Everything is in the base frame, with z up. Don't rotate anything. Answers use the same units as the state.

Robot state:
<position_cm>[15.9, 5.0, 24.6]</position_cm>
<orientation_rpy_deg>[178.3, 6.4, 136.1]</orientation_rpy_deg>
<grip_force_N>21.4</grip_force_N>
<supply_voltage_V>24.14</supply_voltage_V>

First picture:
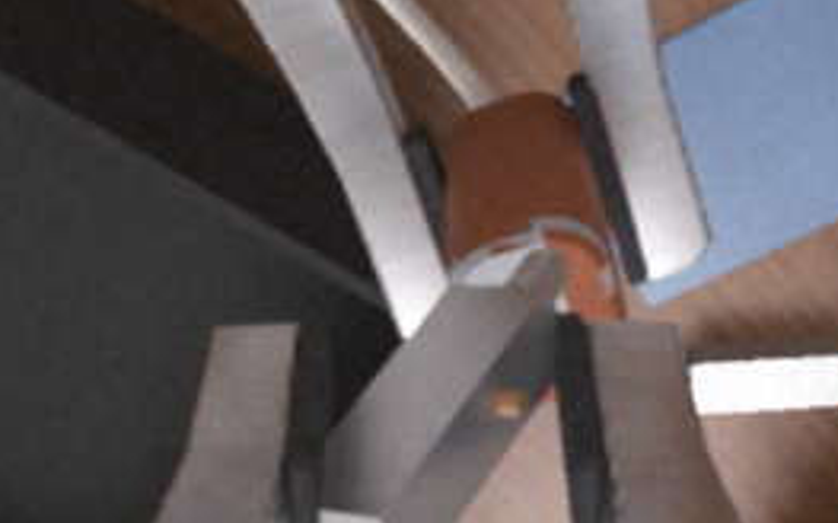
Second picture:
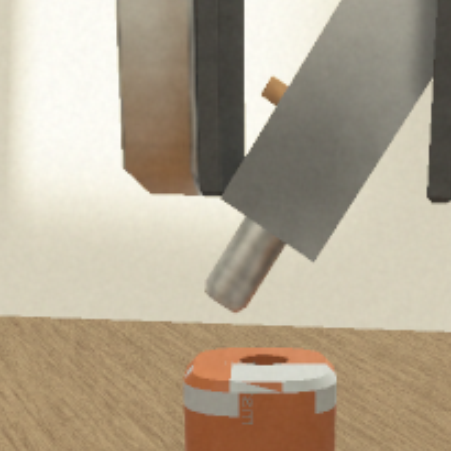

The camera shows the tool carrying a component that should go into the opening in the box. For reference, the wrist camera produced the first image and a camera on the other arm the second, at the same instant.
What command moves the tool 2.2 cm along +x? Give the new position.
[18.1, 5.0, 24.6]
